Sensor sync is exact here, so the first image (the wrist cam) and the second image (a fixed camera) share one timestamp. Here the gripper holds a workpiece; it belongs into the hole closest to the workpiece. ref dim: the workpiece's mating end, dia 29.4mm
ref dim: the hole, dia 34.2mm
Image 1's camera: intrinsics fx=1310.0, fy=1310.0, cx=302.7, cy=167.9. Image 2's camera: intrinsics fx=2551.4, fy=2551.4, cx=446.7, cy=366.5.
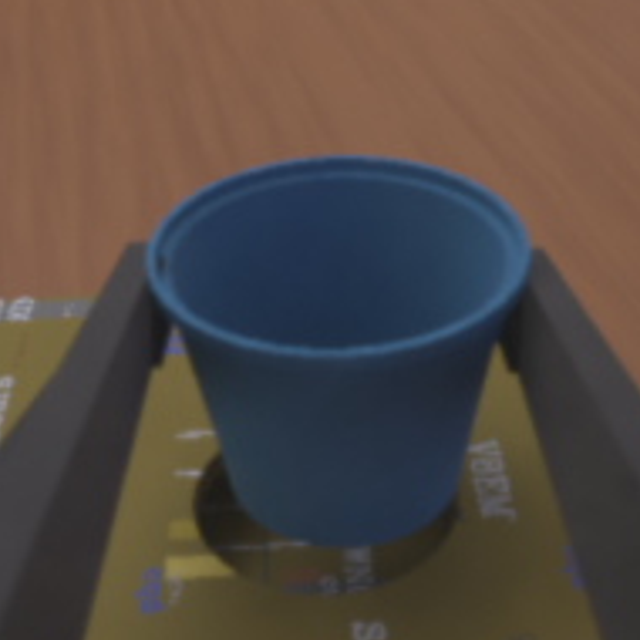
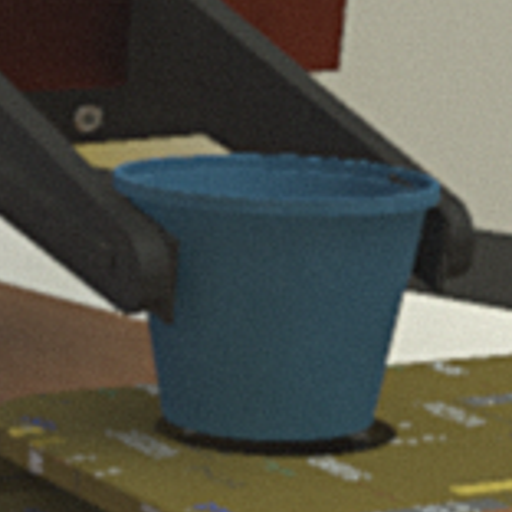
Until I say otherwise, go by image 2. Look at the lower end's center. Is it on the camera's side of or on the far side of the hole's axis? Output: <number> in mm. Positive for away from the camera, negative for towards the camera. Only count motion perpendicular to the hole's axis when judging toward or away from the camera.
-3.3
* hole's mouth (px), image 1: [325, 494]
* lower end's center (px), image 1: [344, 465]
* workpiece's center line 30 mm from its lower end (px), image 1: [337, 268]
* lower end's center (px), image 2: [268, 415]
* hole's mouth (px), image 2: [276, 428]
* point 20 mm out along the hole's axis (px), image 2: [281, 288]
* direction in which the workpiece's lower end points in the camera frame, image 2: [-0.05, 0.98, 0.20]
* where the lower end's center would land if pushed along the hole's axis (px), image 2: [267, 433]
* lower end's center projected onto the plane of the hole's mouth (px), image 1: [345, 481]
